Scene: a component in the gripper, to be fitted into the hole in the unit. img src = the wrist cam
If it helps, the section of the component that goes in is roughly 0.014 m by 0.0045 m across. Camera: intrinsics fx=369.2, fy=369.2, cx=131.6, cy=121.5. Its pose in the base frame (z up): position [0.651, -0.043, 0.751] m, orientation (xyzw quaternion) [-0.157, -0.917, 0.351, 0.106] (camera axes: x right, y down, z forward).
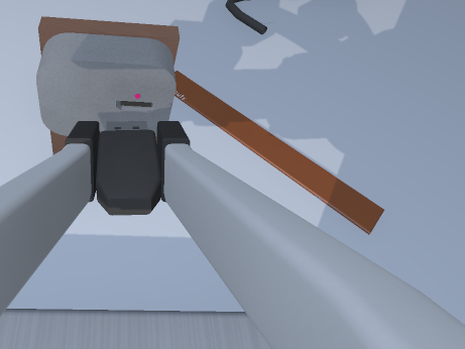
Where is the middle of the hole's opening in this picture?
(136, 106)
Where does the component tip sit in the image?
(126, 126)
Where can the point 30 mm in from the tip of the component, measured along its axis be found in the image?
(128, 186)
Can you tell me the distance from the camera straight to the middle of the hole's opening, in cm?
13.1 cm
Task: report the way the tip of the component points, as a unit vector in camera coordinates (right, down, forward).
[-0.03, -0.57, 0.82]
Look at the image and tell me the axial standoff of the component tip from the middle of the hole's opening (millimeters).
5.4 mm
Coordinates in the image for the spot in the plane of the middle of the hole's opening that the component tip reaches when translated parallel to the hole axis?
(126, 115)
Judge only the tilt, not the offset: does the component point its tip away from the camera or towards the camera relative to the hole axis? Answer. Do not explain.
away
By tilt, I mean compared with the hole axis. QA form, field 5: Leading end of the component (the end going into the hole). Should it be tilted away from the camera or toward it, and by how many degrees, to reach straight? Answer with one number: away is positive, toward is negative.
-12°
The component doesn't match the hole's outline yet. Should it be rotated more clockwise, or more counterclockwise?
It should be rotated more clockwise.
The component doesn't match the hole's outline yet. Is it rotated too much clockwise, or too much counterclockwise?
It's rotated too much counterclockwise.
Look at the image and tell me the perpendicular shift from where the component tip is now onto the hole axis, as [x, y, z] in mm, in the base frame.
[-2.8, 1.1, 4.7]
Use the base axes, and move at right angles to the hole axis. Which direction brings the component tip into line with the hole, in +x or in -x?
-x
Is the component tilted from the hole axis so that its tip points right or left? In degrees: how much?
left, 2°
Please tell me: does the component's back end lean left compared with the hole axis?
no
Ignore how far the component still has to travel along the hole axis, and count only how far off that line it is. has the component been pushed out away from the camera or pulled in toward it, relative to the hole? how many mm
pushed out away from the camera, 4.4 mm
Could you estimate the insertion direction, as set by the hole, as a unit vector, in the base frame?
[-0.36, -0.93, 0.00]
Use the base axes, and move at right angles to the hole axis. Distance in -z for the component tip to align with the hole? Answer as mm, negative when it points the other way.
-4.7
